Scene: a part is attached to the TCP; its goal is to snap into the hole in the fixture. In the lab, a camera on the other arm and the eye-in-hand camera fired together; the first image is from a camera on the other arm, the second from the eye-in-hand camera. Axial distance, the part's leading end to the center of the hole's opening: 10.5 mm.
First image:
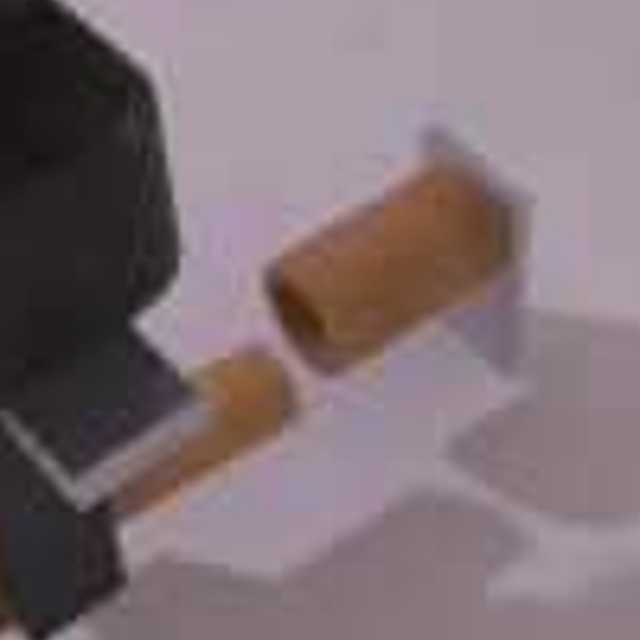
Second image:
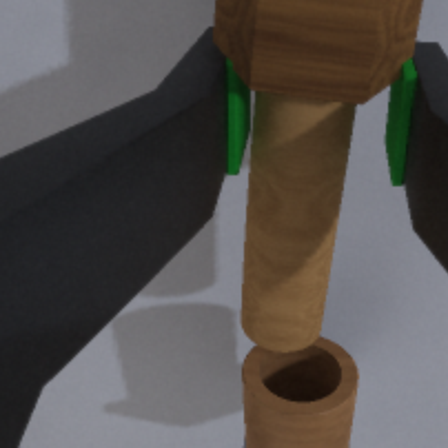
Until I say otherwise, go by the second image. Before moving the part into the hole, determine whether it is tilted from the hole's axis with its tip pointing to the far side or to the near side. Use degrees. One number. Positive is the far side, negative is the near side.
1
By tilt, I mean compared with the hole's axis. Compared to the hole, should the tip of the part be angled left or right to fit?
Right.
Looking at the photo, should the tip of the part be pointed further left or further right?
It should be pointed further right.
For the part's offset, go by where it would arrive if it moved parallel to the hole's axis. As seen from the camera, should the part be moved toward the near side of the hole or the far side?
near
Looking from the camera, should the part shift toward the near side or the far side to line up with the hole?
Near side
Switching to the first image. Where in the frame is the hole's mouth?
[300, 320]
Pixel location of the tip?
[274, 381]
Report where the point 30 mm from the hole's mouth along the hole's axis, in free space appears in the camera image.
[174, 399]
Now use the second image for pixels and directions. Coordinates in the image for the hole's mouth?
[300, 371]
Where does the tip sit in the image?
[281, 322]
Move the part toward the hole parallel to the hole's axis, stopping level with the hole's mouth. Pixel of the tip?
[280, 351]
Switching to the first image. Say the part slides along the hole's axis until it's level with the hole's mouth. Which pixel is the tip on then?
[317, 354]
